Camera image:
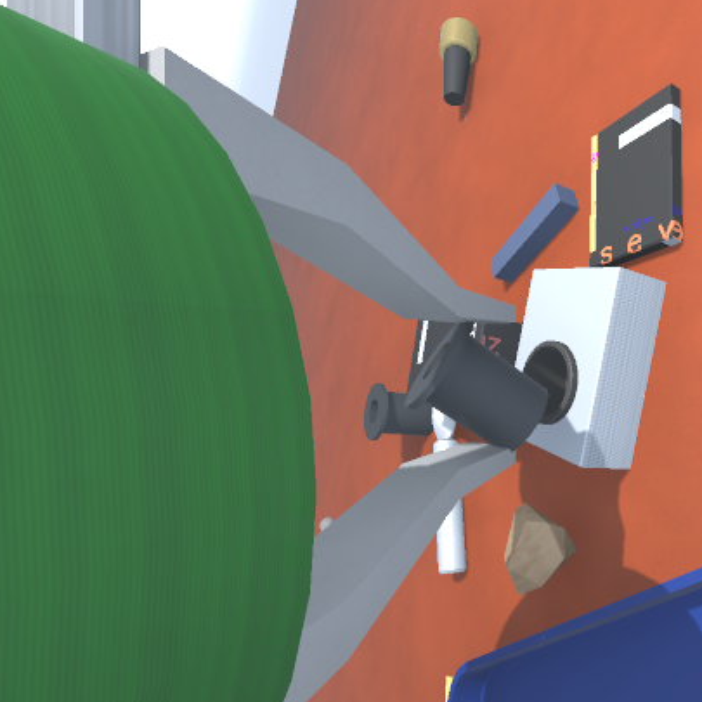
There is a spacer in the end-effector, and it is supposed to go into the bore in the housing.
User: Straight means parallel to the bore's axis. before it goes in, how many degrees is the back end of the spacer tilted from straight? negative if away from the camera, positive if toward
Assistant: -14°

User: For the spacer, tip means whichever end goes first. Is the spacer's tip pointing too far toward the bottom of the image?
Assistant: Yes

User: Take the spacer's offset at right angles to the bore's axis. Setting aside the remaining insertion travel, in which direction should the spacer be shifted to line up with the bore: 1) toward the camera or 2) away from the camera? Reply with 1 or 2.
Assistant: 2

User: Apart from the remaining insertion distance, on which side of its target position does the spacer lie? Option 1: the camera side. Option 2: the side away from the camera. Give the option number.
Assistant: 1

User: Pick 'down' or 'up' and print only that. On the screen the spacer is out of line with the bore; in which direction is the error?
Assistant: down
